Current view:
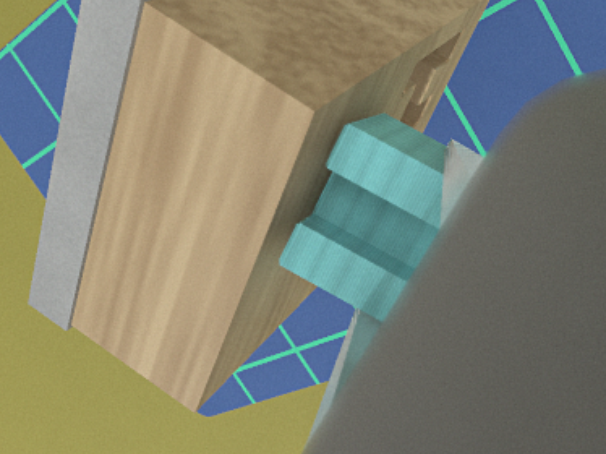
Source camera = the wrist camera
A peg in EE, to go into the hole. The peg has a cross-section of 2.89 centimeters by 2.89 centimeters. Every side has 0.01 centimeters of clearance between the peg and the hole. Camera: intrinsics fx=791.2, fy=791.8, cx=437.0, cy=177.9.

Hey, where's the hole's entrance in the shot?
(418, 96)
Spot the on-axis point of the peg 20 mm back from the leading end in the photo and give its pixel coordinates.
(422, 230)
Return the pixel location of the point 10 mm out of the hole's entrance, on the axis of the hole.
(453, 118)
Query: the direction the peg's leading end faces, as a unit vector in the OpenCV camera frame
[-0.88, -0.47, 0.06]
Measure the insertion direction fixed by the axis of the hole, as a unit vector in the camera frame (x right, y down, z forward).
[-0.84, -0.54, 0.12]
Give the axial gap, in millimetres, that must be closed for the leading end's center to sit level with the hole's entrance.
2.0 mm
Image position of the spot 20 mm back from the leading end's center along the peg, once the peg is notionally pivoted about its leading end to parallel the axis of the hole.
(418, 237)
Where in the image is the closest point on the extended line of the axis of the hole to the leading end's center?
(425, 100)
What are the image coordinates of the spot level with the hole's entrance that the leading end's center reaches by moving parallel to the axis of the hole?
(324, 176)
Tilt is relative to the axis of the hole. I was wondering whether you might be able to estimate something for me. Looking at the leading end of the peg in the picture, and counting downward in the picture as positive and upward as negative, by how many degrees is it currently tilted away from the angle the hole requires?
+4°
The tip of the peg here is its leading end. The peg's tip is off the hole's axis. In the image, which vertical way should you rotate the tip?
Up
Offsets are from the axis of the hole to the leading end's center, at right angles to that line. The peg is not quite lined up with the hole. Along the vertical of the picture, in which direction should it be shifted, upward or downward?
Upward
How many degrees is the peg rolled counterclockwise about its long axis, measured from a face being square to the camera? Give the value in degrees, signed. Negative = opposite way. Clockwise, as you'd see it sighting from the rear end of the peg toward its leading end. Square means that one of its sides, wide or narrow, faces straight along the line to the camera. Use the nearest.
15
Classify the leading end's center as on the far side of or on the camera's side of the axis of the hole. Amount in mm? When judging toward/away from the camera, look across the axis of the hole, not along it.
camera's side, 35.8 mm
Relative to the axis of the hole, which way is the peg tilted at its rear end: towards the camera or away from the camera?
away
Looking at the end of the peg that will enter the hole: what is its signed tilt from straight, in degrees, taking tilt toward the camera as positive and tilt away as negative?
3°
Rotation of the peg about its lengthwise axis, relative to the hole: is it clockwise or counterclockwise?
clockwise
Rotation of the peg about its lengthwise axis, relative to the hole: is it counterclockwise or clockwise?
clockwise
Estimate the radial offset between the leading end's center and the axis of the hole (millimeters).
43.9 mm
